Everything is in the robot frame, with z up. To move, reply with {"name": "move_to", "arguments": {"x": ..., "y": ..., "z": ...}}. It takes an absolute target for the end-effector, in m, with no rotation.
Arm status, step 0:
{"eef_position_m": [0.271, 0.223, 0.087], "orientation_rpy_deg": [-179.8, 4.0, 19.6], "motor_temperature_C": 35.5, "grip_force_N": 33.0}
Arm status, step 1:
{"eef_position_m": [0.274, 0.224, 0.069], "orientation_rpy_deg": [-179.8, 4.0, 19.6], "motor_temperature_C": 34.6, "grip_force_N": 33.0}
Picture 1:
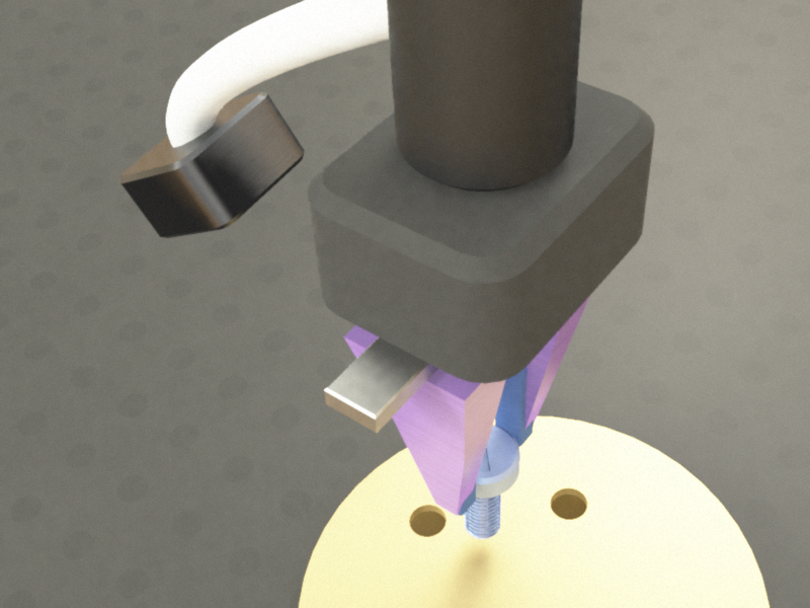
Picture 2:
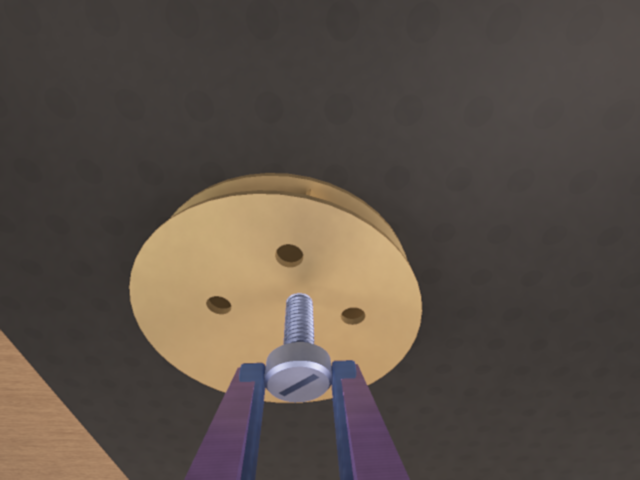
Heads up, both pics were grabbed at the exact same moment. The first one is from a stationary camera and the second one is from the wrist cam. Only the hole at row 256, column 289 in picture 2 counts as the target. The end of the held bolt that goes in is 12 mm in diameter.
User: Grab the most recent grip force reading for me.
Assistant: 33.0 N

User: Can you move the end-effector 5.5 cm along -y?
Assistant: {"name": "move_to", "arguments": {"x": 0.274, "y": 0.169, "z": 0.069}}

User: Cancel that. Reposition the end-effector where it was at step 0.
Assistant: {"name": "move_to", "arguments": {"x": 0.271, "y": 0.223, "z": 0.087}}
